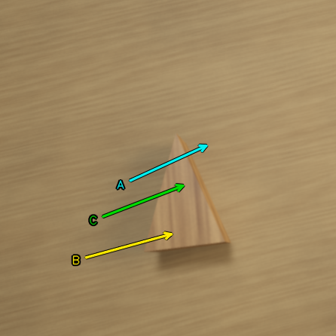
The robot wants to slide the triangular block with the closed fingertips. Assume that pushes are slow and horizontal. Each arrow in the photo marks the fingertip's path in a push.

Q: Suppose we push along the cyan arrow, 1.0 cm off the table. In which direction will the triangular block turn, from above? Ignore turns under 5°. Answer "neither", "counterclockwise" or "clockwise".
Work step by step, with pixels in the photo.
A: The push goes from [130, 180] to [206, 145].
In the photo, it goes mostly right.
The center of mass is at [186, 209].
The push's line passes above the center of mass.
Pushing right, above the center of mass, turns it clockwise.
Answer: clockwise
